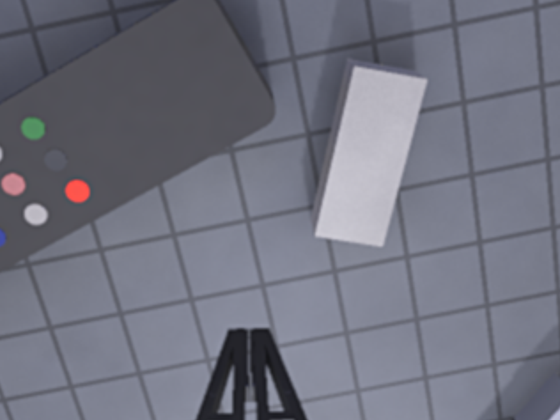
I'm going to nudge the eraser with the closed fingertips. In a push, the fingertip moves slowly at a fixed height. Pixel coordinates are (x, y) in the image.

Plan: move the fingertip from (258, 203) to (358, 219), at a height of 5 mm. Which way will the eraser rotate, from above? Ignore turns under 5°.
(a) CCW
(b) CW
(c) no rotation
a
